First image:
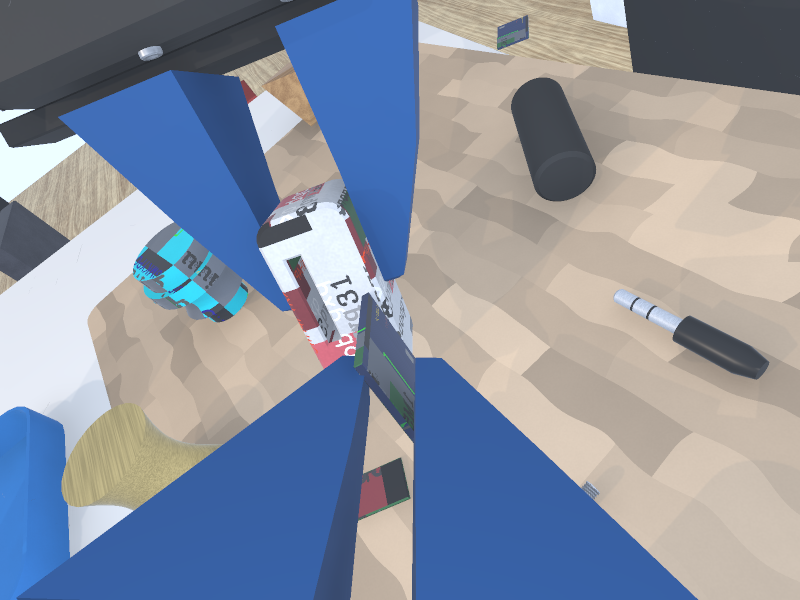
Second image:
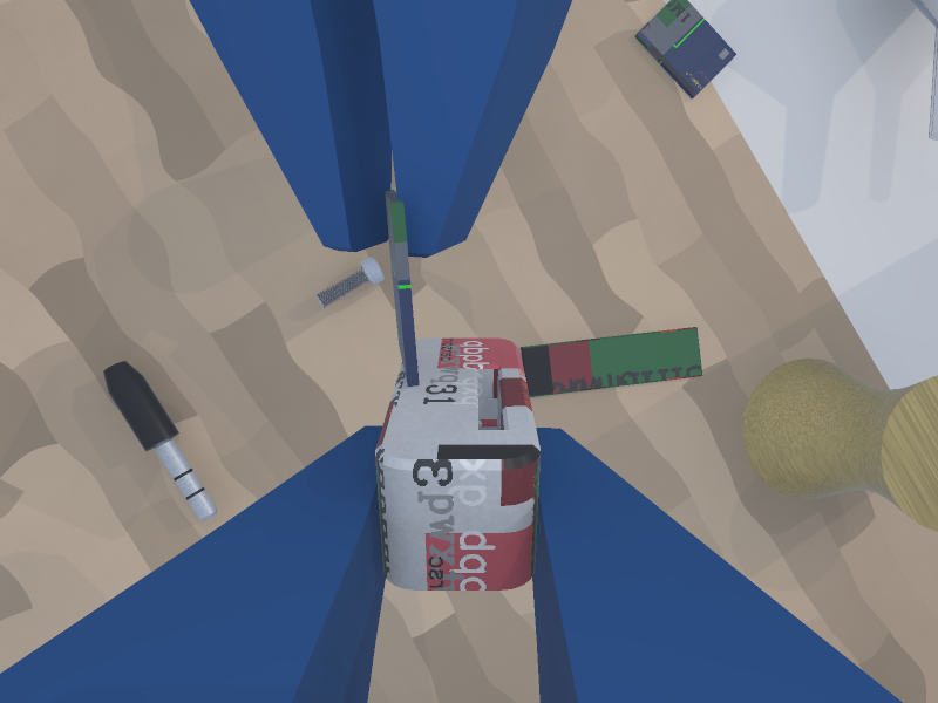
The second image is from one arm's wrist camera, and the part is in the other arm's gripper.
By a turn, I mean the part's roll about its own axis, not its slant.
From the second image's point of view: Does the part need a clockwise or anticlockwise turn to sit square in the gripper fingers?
Clockwise
